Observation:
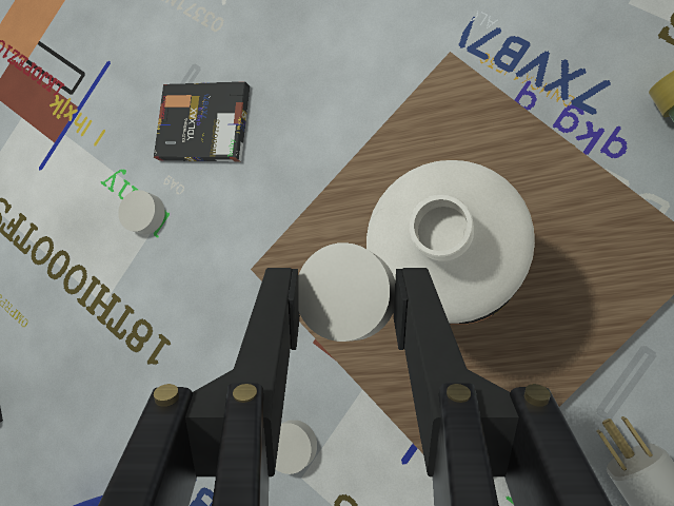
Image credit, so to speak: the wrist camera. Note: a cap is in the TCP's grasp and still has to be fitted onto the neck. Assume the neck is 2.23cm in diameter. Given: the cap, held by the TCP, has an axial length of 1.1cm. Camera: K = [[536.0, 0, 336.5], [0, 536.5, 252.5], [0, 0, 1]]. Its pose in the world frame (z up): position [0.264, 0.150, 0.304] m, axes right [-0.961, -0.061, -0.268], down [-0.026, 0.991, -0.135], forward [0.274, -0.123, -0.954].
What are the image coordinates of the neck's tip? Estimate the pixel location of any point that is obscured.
(440, 224)
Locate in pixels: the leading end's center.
(351, 294)
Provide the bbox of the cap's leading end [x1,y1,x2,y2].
[309, 248, 397, 340]
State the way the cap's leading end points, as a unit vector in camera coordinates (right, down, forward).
[0.29, 0.13, 0.95]
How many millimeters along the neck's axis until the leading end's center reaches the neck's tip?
Hard to tell when looking along the axis: roughly 20 to 40 mm. A look from the side would help.
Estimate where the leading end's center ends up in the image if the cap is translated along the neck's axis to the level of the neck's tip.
(373, 299)
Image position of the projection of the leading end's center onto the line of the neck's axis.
(431, 205)
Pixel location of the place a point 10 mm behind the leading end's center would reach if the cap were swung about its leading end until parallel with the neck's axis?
(343, 291)
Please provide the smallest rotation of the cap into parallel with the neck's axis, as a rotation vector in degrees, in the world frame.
[0, -1, 0]
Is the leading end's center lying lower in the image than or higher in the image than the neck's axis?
lower
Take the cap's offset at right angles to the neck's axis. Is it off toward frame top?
No
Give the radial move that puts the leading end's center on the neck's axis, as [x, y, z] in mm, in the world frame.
[-22.3, -27.0, 0.0]
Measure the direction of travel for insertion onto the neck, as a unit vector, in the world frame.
[0.00, 0.00, -1.00]
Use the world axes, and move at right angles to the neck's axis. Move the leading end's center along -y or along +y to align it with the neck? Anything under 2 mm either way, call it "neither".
-y
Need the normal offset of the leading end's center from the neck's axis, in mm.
35.0
